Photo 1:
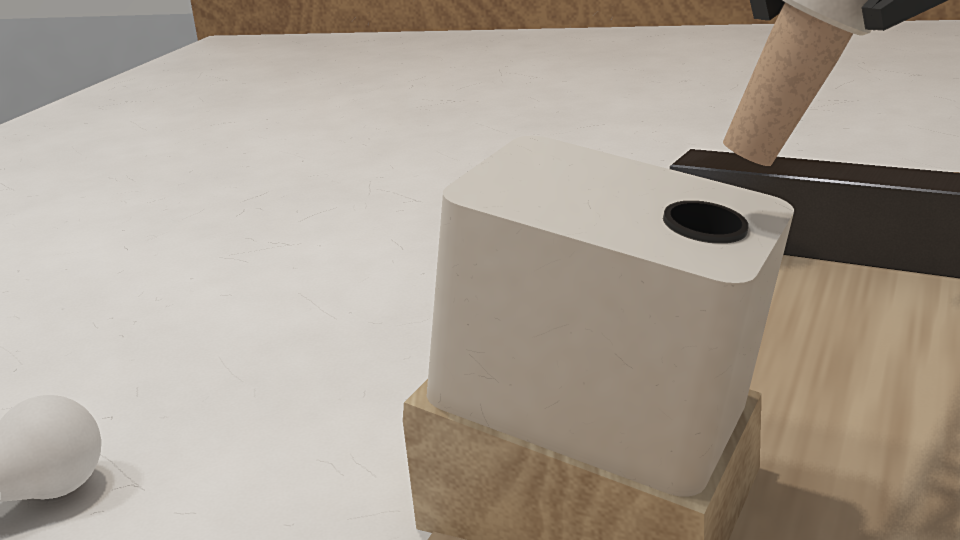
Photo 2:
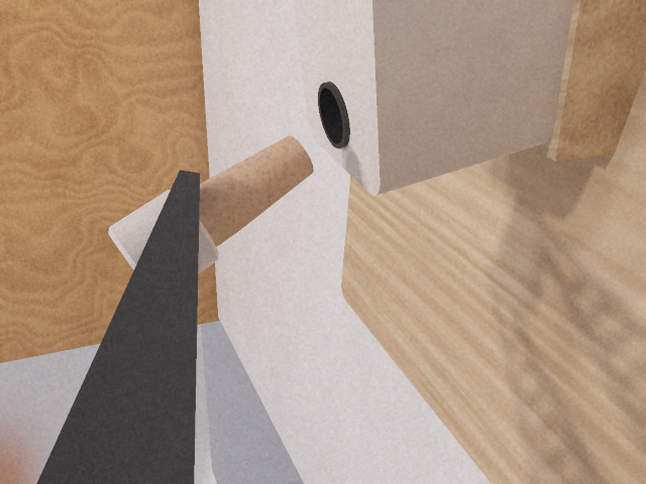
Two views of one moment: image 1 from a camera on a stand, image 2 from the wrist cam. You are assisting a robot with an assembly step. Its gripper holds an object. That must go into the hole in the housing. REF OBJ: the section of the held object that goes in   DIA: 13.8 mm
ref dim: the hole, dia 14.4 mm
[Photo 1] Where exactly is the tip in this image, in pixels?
[747, 153]
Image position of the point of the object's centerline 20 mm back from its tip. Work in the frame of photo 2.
[231, 200]
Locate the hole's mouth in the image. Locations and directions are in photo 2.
[330, 116]
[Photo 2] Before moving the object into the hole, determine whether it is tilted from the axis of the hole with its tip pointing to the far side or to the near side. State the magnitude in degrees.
3.3° to the far side
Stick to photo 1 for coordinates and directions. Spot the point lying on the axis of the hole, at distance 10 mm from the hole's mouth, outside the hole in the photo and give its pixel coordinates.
[715, 172]
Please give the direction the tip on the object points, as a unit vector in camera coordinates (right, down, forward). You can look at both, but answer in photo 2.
[0.78, -0.57, 0.26]
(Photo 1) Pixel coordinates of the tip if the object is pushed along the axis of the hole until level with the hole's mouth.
[734, 208]
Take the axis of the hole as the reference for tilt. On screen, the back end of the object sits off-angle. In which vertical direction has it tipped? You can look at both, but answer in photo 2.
Down
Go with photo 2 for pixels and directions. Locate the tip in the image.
[300, 154]
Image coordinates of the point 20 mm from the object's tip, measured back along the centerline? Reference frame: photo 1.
[795, 61]
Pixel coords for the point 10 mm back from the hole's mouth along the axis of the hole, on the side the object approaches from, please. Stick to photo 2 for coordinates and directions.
[294, 125]
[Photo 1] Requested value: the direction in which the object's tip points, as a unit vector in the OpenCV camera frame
[-0.37, 0.84, 0.39]
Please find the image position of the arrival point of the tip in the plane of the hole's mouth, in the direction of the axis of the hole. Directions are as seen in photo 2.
[346, 142]
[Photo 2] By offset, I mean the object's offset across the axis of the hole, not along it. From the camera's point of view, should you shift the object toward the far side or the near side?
The far side
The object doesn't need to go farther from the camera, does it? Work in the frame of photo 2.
Yes, it does.
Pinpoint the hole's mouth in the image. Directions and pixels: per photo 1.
[706, 218]
